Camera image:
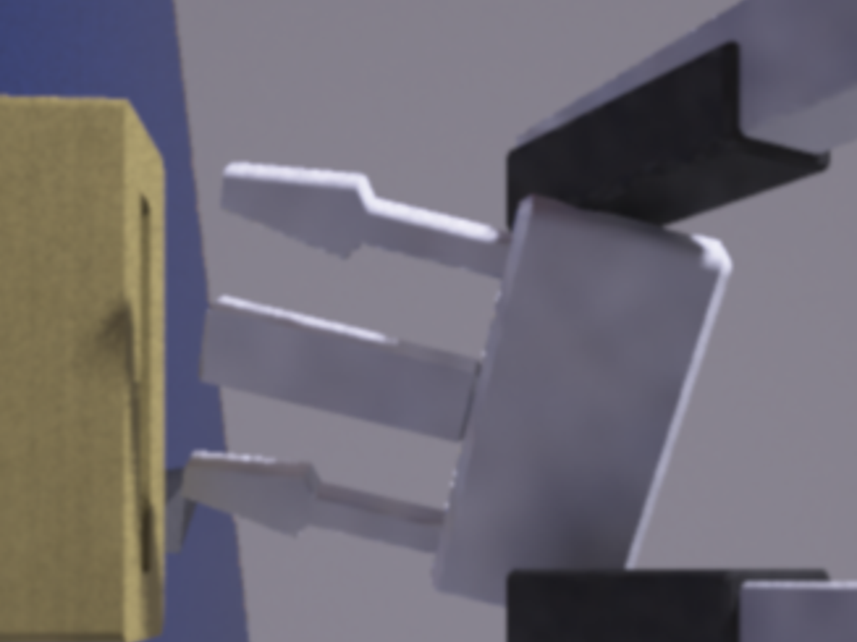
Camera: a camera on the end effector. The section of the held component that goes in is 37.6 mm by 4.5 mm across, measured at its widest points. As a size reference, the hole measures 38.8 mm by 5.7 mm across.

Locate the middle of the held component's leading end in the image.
[206, 337]
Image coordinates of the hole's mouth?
[145, 384]
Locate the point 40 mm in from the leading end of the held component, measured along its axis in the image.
[597, 432]
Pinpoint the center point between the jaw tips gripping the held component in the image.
[553, 406]
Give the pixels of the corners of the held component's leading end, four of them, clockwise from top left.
[224, 170], [235, 161], [192, 481], [180, 498]
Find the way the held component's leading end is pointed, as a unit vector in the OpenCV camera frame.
[-0.97, -0.23, -0.07]
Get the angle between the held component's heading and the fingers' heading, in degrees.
62°
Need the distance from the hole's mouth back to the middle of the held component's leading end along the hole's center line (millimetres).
7.2 mm
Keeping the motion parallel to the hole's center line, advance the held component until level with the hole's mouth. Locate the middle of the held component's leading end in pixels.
[132, 336]
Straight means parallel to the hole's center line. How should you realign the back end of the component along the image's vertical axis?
Tilt it up
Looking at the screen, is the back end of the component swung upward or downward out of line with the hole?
downward
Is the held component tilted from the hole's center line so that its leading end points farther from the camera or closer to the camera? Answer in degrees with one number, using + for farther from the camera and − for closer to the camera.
2
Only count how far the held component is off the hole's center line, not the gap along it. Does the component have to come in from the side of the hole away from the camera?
No
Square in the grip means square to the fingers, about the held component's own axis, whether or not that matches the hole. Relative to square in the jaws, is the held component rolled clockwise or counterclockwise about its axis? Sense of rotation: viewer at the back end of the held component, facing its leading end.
Counterclockwise
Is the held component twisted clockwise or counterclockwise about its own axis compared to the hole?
Counterclockwise
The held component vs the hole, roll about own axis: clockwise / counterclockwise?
Counterclockwise
